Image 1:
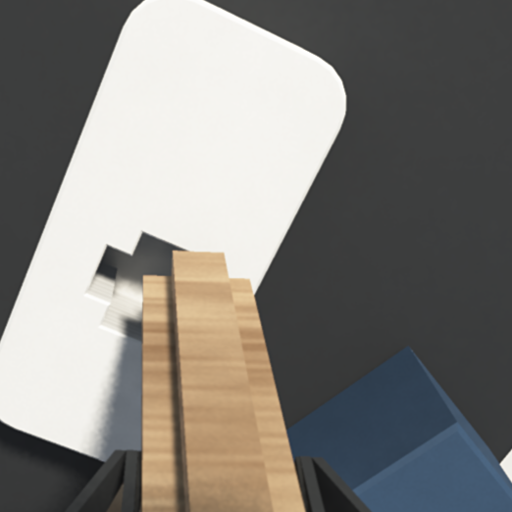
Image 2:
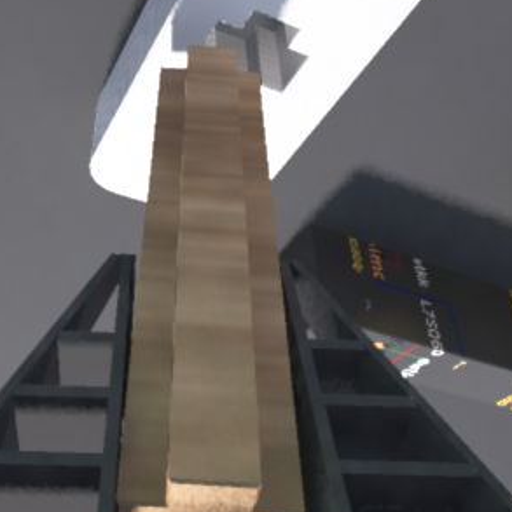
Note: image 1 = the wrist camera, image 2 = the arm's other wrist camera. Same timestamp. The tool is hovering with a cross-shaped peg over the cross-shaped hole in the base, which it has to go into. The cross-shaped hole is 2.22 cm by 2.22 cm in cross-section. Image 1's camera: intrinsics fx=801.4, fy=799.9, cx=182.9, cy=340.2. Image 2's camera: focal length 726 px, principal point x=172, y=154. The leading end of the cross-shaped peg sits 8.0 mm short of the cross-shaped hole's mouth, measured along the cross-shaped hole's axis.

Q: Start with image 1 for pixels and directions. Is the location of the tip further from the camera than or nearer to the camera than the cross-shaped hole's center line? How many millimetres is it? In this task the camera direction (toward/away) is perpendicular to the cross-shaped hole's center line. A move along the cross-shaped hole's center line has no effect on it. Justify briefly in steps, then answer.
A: Image 1: tip at x=195, y=298, cross-shaped hole at x=146, y=291
Image 2: tip at x=207, y=88, cross-shaped hole at x=252, y=59
Let g be the gap along the axis, d the offset away from image 1's camera, and s the offset to the right in image 1
s ≈ 9.8 mm
In image 1 it looks 0.5 mm out along the axis: 0.36 g + 0.93 d - 0.08 s = 0.5
In image 2 it looks 5.0 mm out along the axis: 0.63 g - 0.76 d - 0.14 s = 5.0
Solving: g = 8.0 mm, d = -1.7 mm
So: 1.7 mm nearer
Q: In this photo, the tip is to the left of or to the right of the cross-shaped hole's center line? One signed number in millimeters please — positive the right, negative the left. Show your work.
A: Tip at x=195, y=298, cross-shaped hole at x=146, y=291
Gap along the axis ≈ 8.0 mm
Pushed straight in, it lands at x=194, y=283
Its miss has a component of 47.5 px to the right
Scale that way ≈ 4.87 px/mm
Offset = 47.5 / 4.87 = 9.8 mm
So: 9.8
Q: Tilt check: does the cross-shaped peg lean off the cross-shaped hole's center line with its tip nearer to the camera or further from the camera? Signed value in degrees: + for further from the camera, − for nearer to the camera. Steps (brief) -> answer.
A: If it were straight, the cross-shaped peg would be seen about 21° from end-on
It's seen about 29° from end-on
Its back end leans 29 - 21 = 8° further from the camera, so its tip points nearer to the camera
So: -8
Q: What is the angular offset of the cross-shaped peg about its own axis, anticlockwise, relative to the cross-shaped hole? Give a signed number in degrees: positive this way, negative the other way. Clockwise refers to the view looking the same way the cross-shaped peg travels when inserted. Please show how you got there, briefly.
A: Across its tip, its midline runs from x=142, y=296 to x=247, y=299
Matched to the cross-shaped hole, that would run from x=146, y=279 to x=241, y=315
So it's rolled about 21° anticlockwise
So: 21
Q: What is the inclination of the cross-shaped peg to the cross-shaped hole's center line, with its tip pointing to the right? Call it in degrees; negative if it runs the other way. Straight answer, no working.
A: -2
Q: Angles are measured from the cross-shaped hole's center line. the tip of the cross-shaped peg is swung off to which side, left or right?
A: left
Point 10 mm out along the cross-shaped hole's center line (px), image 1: x=145, y=309
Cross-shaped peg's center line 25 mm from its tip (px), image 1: x=202, y=369
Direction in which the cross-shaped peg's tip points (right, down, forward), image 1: [-0.04, -0.53, 0.85]
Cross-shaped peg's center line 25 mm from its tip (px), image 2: x=207, y=162
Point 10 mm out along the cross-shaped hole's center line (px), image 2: x=255, y=89
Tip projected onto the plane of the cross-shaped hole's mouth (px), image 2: x=207, y=64
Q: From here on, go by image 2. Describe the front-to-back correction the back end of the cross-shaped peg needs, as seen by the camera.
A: Leaning away from the camera
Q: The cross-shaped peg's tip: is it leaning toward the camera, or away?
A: away
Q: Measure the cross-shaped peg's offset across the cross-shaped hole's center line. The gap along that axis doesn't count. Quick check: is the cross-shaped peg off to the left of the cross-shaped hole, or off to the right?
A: It's off to the left.
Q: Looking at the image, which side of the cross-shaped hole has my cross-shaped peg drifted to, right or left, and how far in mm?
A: Left, 9.9 mm
